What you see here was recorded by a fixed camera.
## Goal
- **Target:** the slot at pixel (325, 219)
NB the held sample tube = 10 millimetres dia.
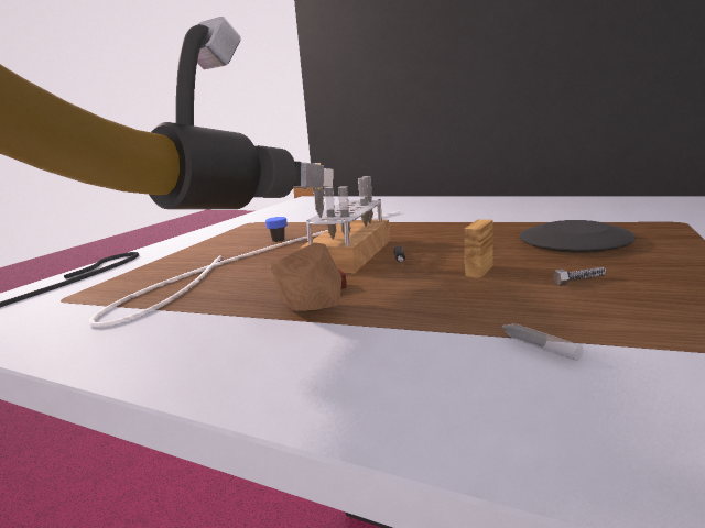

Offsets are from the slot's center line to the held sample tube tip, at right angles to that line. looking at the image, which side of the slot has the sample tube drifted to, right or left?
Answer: left
